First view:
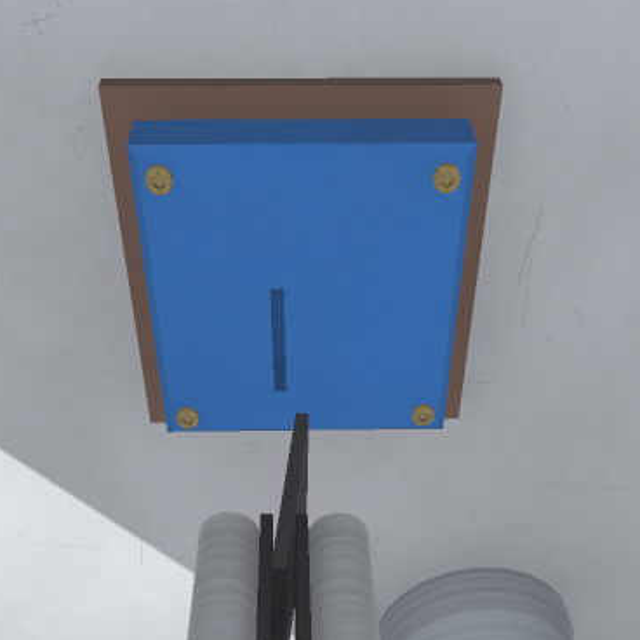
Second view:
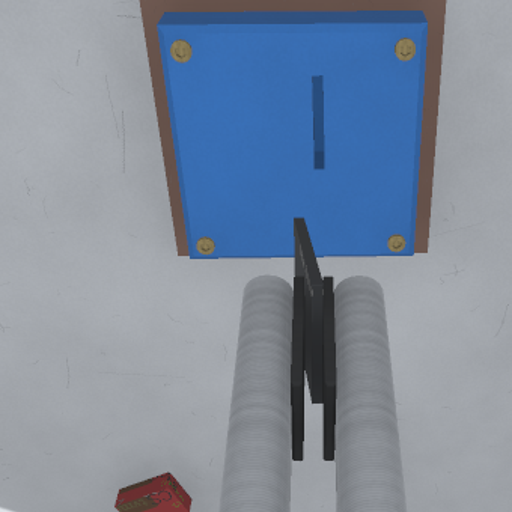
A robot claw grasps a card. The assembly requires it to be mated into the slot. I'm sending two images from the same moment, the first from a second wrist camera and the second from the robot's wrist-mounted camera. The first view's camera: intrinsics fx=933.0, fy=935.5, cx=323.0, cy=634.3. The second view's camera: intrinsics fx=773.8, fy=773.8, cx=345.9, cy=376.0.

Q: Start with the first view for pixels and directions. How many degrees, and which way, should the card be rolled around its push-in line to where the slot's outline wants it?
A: 2° counterclockwise.
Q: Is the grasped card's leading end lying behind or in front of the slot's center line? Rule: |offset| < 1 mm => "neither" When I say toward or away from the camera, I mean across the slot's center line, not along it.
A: In front
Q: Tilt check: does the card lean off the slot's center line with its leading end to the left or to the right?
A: Right
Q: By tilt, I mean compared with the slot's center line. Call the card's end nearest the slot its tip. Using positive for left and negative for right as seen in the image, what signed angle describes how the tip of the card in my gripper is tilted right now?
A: -7°
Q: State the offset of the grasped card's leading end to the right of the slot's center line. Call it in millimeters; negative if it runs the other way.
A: 4
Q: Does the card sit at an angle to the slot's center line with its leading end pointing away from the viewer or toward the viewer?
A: Toward
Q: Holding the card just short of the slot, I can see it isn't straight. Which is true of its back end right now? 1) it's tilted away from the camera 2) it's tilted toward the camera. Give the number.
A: 1
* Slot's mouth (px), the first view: (278, 342)
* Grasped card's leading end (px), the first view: (301, 468)
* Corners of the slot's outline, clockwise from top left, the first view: (270, 288), (283, 288), (286, 391), (274, 391)
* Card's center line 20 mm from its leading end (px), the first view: (288, 558)
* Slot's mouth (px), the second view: (318, 124)
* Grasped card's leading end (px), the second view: (299, 272)
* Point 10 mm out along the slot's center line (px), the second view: (318, 138)
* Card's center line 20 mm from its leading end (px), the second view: (310, 315)
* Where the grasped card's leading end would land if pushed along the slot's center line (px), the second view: (303, 162)
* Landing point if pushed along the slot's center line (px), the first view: (297, 297)
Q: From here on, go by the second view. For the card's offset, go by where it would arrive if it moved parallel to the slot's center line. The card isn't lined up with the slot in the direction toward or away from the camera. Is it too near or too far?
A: Too far
